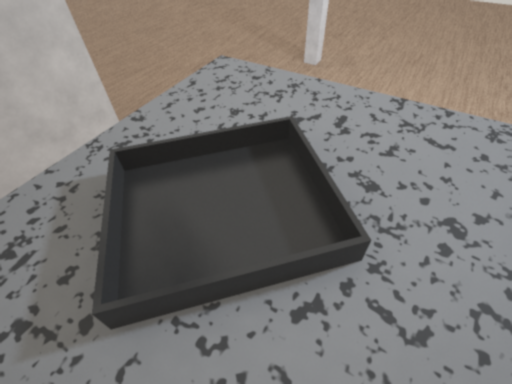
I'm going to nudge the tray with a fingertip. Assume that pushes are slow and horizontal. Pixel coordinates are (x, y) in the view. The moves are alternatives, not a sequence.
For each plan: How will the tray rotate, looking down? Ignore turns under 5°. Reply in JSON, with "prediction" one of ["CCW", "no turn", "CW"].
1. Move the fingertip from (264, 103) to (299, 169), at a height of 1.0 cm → {"prediction": "CW"}
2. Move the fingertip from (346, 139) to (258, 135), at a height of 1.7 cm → {"prediction": "CCW"}
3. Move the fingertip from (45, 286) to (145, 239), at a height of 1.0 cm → {"prediction": "no turn"}
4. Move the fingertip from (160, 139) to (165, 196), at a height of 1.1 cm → {"prediction": "CCW"}
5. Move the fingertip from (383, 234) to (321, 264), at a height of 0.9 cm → {"prediction": "CW"}
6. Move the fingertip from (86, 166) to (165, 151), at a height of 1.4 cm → {"prediction": "CW"}
